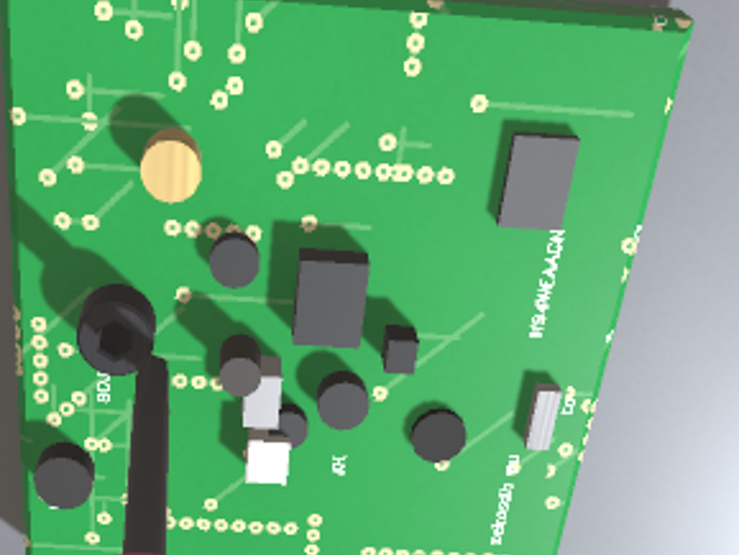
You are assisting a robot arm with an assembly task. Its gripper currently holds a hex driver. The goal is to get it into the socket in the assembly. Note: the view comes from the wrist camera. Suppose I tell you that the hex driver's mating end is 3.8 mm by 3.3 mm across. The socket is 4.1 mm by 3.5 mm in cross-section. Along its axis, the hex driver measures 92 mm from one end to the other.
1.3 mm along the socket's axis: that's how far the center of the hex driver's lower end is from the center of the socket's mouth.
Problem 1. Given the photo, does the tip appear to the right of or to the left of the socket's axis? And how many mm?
4 mm right
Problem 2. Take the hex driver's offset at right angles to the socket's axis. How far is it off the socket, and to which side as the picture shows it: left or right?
4 mm to the right
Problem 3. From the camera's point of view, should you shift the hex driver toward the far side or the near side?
The near side
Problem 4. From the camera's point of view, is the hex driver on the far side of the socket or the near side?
The far side
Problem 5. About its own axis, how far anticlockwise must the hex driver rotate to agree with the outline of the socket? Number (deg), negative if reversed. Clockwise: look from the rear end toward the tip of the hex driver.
-7
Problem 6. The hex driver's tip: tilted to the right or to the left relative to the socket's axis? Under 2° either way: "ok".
ok
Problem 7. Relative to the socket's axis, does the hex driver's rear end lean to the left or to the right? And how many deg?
2° right
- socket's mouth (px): (114, 341)
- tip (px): (153, 368)
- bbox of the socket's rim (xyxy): [98, 324, 131, 358]
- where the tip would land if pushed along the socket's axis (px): (153, 363)
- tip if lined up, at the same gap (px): (114, 346)
